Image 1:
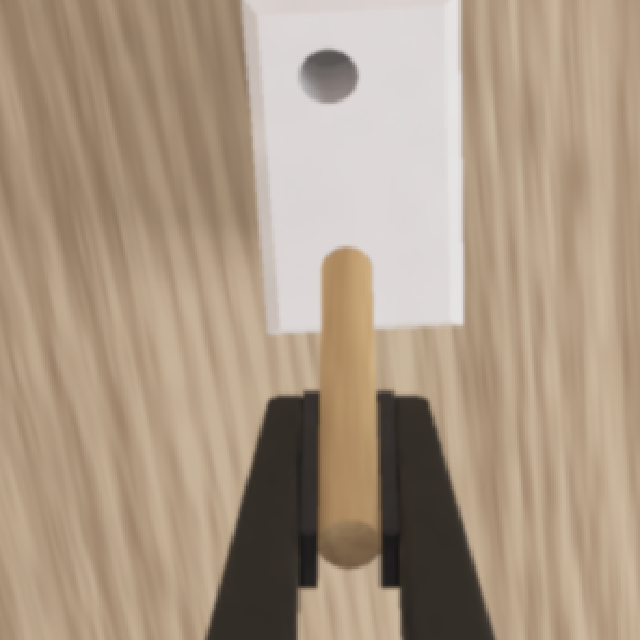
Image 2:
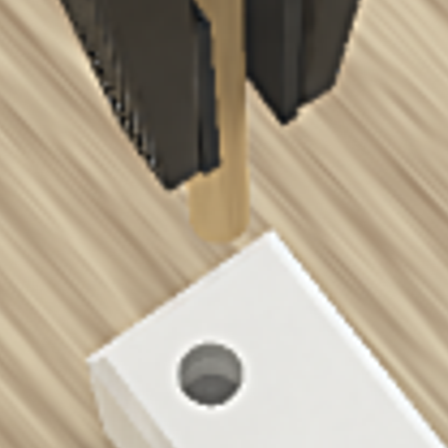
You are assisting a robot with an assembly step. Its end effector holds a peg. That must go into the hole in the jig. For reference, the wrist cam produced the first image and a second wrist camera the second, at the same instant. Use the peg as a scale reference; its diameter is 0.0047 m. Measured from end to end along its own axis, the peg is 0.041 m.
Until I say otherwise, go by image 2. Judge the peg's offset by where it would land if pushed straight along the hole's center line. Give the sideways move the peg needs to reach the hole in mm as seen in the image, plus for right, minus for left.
-2 mm
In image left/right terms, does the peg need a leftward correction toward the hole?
Yes
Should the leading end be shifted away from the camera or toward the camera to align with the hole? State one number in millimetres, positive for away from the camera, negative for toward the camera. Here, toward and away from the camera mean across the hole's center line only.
0
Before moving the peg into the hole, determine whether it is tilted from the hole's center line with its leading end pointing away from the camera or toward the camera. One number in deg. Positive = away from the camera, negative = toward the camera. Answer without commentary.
0
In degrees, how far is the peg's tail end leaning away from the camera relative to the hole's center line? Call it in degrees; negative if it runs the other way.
0
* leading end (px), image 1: (347, 268)
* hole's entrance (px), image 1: (328, 76)
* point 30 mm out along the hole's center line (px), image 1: (332, 210)
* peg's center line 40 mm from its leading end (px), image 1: (349, 540)
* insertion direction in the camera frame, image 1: [-0.02, -0.55, 0.84]
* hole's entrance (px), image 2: (210, 374)
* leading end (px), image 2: (220, 215)
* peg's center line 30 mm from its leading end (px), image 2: (204, 21)
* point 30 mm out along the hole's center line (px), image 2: (202, 258)
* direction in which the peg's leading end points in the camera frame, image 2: [0.02, 0.20, 0.98]
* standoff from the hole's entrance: 39 mm
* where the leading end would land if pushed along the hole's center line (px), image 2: (226, 376)
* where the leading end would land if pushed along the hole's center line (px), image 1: (339, 85)
